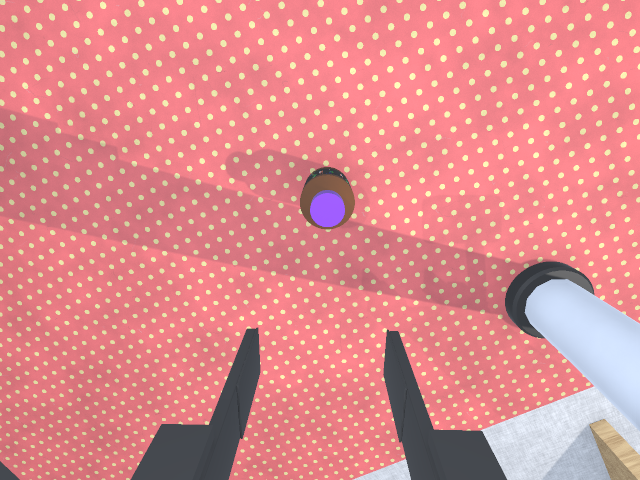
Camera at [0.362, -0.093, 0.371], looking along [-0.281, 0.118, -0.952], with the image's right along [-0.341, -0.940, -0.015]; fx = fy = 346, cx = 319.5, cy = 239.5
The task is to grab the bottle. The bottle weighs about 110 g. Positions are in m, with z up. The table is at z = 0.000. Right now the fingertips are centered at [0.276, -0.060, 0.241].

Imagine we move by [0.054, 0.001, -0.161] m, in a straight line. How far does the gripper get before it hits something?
About 0.150 m
